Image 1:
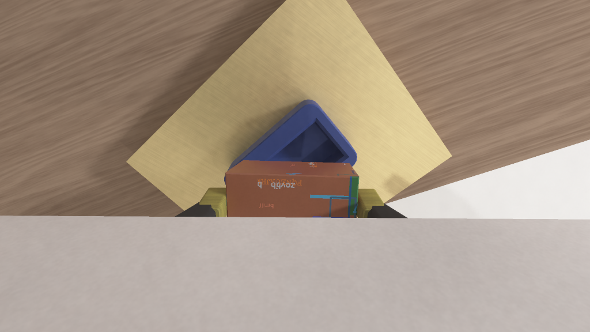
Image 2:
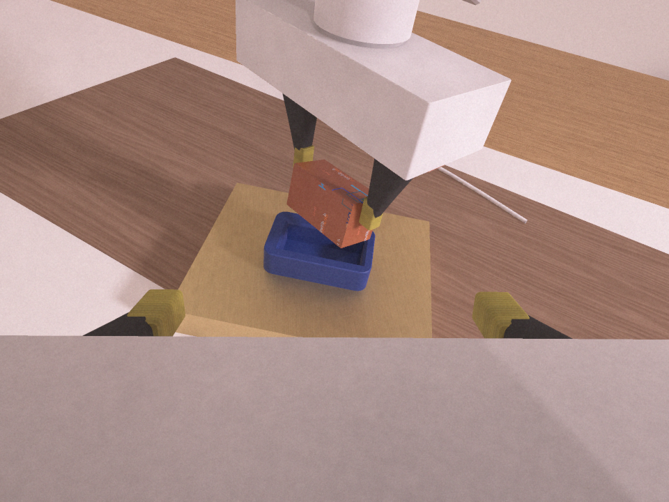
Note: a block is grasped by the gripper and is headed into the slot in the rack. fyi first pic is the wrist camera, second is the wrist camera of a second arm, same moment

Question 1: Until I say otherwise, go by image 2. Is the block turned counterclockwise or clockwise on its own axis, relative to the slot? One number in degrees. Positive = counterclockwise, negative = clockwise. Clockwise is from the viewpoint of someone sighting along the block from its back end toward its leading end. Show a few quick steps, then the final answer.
Across its leading end, its midline runs from (301, 202) to (355, 243)
Matched to the slot, that would run from (286, 211) to (366, 232)
So it's rolled about 42° clockwise
Answer: -42

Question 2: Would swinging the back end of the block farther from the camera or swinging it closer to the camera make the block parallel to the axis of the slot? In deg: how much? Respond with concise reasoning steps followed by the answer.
If it were straight, the block would be seen about 50° from end-on
It's seen about 61° from end-on
Its back end leans 61 - 50 = 11° farther from the camera, so its leading end points closer to the camera
Answer: 11 degrees closer

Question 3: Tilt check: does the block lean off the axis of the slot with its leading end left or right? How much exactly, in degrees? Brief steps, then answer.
Leading end at (327, 221)
30 mm back along its center line: (337, 182)
If it were straight, that would be at (333, 185)
The difference has a component of 3.5 px right
At about 1.57 px/mm, that's 3.5 / 1.57 = 2.2 mm
Its back end leans asin(2.2 / 30) = 4° that way, so its leading end points left
Answer: 4 degrees left
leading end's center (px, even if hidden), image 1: (295, 185)
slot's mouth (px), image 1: (293, 169)
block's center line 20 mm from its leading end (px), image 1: (292, 196)
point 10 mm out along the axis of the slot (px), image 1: (293, 176)
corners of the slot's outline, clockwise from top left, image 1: (243, 182), (315, 122), (344, 156), (273, 211)
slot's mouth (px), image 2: (323, 241)
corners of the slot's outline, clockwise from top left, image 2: (288, 221), (365, 237), (361, 263), (279, 246)
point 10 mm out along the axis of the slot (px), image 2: (325, 231)
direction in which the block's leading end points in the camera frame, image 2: [-0.22, 0.81, 0.55]
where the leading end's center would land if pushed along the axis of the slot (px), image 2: (323, 243)
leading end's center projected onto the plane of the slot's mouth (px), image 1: (294, 171)

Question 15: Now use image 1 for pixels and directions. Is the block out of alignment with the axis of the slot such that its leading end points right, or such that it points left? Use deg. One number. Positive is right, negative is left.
4

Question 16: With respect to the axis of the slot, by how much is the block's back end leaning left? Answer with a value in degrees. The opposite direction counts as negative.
4

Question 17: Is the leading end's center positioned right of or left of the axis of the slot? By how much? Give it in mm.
0.8 mm right
